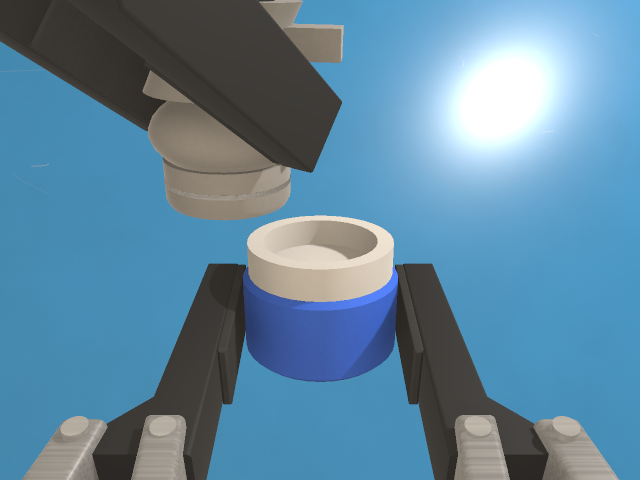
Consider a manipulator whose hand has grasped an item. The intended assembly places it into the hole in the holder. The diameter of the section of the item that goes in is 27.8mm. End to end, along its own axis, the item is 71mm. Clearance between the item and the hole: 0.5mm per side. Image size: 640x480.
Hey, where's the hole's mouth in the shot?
(320, 239)
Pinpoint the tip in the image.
(229, 198)
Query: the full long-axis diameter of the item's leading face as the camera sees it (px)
117 px
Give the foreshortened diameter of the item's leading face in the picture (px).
40 px
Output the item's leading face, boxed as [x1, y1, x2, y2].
[170, 180, 287, 220]
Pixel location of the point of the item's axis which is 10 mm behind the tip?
(227, 155)
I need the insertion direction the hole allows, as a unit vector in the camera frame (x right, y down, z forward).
[0.00, 0.93, 0.38]
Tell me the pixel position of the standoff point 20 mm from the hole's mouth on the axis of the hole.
(320, 161)
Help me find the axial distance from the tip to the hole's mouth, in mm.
13 mm
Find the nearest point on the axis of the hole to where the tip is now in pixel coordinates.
(320, 187)
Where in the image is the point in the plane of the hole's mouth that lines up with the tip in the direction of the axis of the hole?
(232, 252)
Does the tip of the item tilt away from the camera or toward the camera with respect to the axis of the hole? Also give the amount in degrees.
Away, 3 deg
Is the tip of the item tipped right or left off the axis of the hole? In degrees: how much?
Left, 1 deg
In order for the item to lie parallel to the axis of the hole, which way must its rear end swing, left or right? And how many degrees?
Left, 1 deg
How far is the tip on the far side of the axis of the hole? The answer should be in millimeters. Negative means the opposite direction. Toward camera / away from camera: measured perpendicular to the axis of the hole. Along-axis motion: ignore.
-7
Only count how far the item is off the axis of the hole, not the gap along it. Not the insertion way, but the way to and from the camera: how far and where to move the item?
7 mm farther from the camera
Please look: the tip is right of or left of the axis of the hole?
Left
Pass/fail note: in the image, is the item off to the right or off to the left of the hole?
Off to the left
